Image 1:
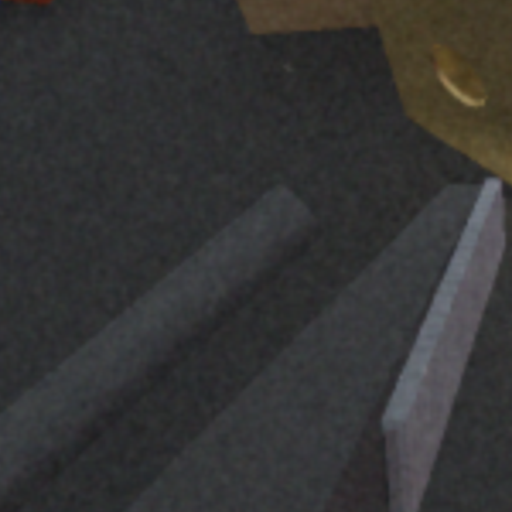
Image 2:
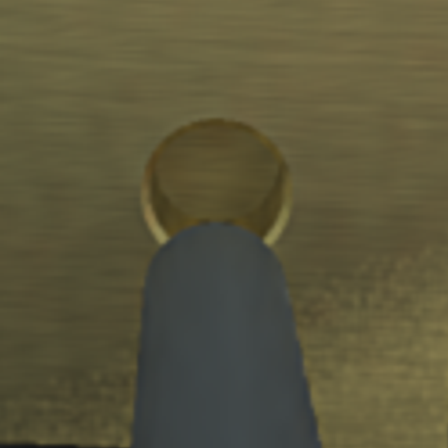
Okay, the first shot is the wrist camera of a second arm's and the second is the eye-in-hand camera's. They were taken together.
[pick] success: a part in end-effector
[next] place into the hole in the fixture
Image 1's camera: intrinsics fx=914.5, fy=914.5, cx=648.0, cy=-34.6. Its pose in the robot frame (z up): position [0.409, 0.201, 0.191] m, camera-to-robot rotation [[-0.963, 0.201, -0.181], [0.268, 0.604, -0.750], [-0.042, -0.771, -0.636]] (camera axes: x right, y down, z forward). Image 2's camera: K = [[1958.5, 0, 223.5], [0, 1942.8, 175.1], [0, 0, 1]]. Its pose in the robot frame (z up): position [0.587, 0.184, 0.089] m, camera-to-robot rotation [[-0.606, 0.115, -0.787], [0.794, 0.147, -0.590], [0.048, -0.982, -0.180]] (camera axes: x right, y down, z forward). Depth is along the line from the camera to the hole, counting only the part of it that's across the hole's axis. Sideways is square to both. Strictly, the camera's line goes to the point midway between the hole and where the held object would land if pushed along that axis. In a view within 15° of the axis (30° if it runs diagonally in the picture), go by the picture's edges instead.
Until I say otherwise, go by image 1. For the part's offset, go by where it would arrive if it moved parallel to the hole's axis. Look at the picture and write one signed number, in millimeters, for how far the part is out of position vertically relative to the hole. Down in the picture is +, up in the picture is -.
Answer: +1 mm

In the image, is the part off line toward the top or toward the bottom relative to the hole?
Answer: Toward the bottom

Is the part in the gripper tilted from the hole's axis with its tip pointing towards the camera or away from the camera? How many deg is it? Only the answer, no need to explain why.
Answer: 0.1 degrees away

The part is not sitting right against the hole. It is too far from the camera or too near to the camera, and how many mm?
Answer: Too far from the camera, by 1 mm.

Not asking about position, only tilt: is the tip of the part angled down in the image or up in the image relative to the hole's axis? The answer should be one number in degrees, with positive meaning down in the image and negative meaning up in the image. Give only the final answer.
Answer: -1.2
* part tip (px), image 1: [299, 210]
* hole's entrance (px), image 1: [457, 75]
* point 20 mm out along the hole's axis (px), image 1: [385, 134]
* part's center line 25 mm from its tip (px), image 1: [181, 312]
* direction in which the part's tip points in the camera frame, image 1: [0.58, -0.54, 0.60]
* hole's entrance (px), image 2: [216, 193]
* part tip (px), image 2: [215, 292]
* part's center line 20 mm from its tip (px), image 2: [219, 354]
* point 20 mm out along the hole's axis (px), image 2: [216, 230]
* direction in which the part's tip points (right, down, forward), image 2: [-0.02, -0.19, 0.98]
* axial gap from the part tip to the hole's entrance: 41 mm
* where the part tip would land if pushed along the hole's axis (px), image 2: [215, 203]
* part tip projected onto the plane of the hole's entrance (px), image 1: [457, 79]
